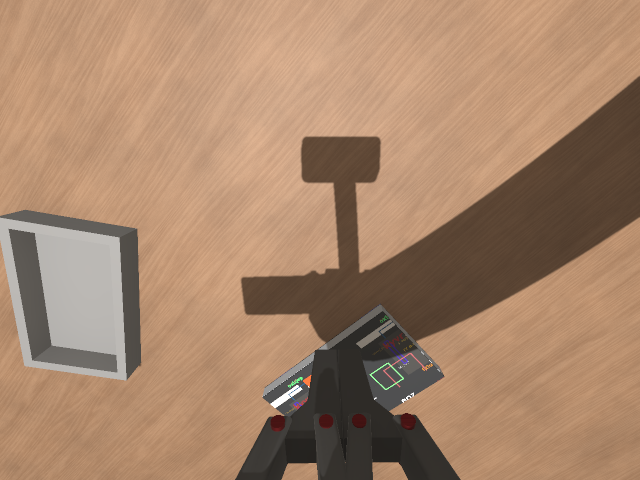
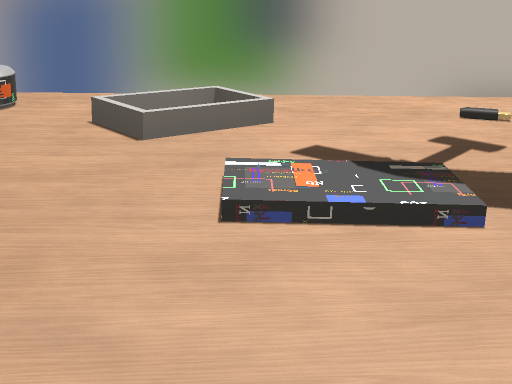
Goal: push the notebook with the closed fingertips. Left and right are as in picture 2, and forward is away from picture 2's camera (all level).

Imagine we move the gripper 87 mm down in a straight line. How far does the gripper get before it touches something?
All the way
